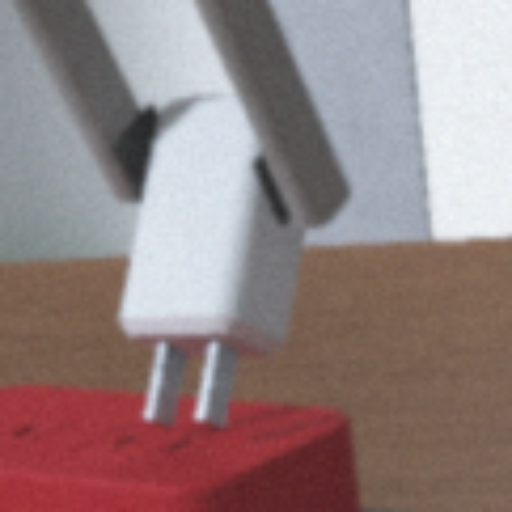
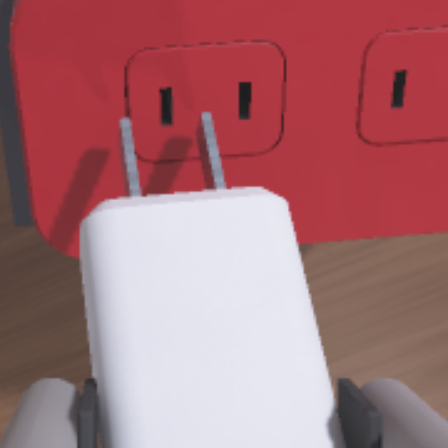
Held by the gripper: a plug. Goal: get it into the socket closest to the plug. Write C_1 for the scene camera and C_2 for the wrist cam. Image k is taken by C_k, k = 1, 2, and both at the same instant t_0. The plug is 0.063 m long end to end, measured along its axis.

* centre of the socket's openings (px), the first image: (152, 442)
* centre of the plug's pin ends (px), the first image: (184, 425)
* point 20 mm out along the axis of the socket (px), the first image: (137, 339)
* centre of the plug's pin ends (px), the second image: (163, 123)
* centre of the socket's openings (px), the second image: (205, 104)
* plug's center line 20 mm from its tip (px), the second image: (183, 240)
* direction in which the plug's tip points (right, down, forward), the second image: [-0.13, -0.87, 0.47]
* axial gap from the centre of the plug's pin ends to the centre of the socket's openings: 4 mm
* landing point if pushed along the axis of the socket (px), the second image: (160, 113)
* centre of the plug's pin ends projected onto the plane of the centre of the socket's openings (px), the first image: (187, 443)

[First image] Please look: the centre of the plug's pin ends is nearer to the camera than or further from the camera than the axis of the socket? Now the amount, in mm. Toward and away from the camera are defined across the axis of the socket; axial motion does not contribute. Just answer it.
4 mm nearer

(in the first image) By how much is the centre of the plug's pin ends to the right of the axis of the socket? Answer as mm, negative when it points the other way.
+6

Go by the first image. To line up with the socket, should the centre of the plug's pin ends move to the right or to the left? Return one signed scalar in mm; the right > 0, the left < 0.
-6

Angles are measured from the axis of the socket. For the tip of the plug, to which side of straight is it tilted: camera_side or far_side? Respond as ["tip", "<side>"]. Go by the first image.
["tip", "camera_side"]

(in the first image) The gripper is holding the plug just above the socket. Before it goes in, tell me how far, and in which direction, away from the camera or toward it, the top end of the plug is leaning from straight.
28 degrees, away from the camera

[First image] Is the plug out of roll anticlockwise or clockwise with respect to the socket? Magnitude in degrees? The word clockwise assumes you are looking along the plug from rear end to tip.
4° clockwise

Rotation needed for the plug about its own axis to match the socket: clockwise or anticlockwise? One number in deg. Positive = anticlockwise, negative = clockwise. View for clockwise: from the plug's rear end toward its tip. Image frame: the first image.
+4

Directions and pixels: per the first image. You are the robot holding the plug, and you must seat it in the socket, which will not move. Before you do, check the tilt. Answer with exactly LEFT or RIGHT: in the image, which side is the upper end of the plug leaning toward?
RIGHT

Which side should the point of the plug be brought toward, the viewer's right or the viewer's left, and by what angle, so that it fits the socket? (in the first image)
The viewer's right, 18°
